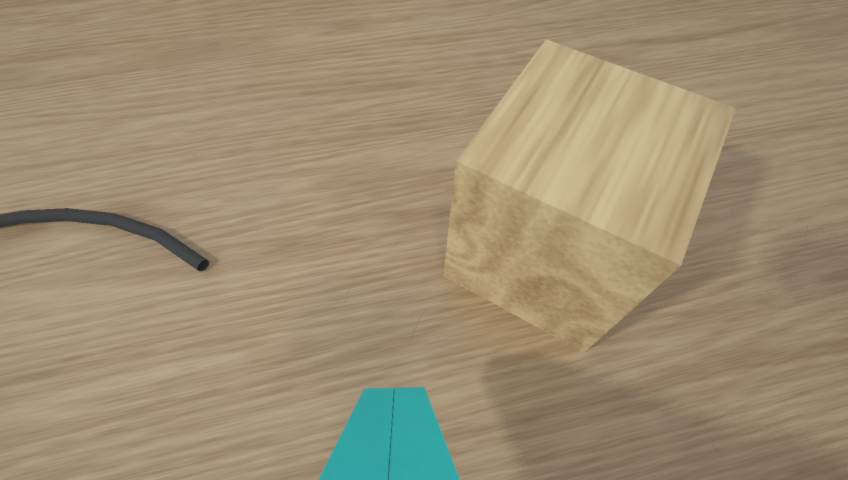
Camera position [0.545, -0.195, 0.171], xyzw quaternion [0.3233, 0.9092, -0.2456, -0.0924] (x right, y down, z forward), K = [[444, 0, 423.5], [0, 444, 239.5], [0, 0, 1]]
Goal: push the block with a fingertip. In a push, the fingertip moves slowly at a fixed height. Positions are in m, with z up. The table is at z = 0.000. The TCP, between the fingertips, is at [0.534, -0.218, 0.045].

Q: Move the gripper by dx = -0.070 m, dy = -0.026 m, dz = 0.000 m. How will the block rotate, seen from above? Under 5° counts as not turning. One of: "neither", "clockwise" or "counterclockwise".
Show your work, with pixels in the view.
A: The push goes from [395, 396] to [510, 202].
In the view, it goes mostly up.
The center of mass is at [566, 205]. Projected to the push's height, it's at [572, 192].
The push's line passes left of the center of mass.
Pushing up, left of the center of mass, turns it clockwise.
Answer: clockwise

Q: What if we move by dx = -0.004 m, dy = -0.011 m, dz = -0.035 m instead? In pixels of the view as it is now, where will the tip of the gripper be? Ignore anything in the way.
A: [390, 383]

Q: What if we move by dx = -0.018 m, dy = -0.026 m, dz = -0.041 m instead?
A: [397, 333]

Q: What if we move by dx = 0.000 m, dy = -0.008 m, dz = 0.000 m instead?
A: [376, 372]

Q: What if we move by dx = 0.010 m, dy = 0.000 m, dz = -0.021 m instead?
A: [370, 433]

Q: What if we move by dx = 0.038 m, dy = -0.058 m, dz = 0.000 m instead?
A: [171, 321]

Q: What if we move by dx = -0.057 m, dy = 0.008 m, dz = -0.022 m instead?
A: [540, 321]
